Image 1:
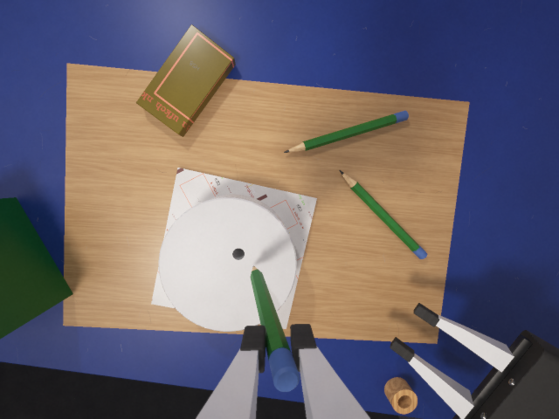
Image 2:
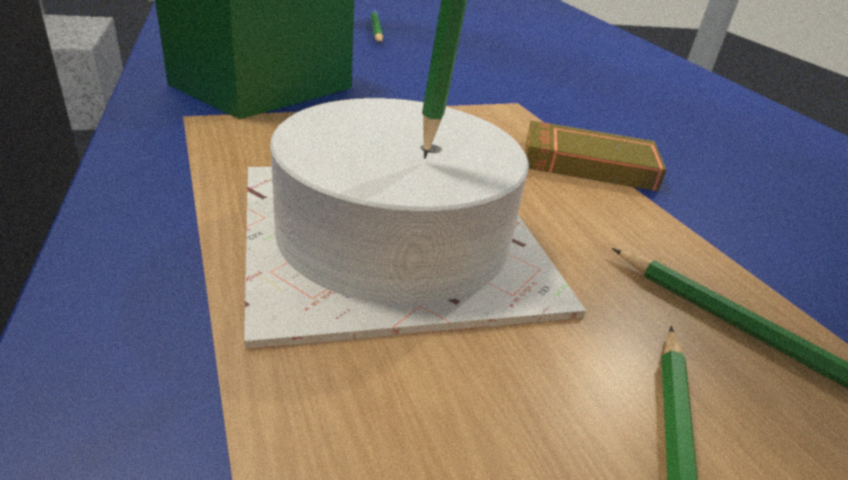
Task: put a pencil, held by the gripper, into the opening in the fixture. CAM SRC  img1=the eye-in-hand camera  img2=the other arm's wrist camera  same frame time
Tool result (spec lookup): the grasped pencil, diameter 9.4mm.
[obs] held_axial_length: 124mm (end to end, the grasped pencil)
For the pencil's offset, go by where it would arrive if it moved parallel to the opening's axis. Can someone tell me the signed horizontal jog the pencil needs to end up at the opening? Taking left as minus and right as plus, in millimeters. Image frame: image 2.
+2.2 mm

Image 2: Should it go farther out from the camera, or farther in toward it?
Farther out from the camera, 15.3 mm.

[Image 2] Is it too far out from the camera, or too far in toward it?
Too far in toward the camera, 15.3 mm.

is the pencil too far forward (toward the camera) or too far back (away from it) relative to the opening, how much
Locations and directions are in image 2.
too far forward, 15.3 mm

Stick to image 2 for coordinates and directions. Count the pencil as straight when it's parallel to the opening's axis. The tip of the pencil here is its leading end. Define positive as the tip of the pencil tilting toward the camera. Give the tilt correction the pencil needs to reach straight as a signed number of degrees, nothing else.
6

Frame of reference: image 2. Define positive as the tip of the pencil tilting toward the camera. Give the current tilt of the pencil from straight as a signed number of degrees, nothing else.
-6

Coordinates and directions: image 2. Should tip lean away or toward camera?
toward

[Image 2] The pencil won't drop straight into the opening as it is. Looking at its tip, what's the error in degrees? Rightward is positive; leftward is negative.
-3°

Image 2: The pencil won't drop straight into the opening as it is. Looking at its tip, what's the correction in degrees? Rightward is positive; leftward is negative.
+3°
